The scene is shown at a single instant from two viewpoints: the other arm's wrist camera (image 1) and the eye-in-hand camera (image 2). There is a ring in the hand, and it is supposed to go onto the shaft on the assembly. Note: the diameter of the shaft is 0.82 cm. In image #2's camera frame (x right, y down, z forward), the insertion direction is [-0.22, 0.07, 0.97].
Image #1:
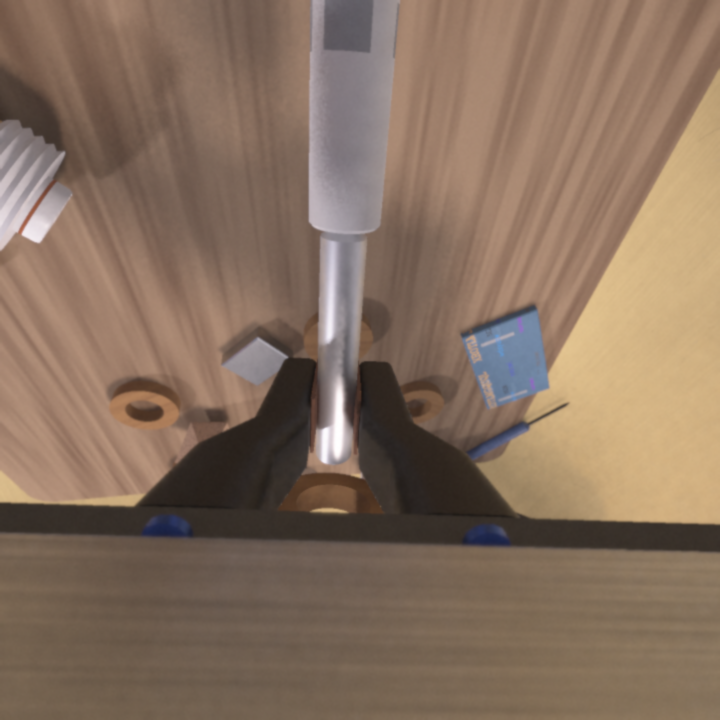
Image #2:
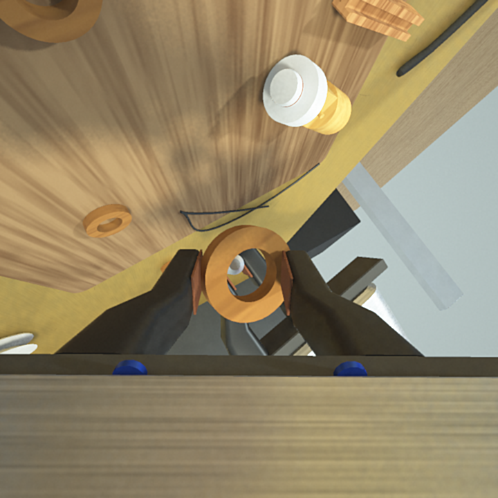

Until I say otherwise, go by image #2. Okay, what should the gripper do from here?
Tilt the ring's rear end 13° to the left and 12° toward the top of the picture, pivoting on its leading end. Then slide it straight on.
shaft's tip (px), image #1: (333, 457)
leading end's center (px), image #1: (333, 503)
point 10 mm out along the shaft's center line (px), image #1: (332, 488)
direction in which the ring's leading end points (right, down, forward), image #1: [0.11, -0.97, -0.20]
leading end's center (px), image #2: (243, 270)
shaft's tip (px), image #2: (234, 264)
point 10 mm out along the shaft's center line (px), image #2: (239, 264)
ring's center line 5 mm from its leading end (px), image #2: (249, 274)
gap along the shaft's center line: 0.0128 m
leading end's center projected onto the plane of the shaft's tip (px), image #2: (236, 270)
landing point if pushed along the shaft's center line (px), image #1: (335, 464)
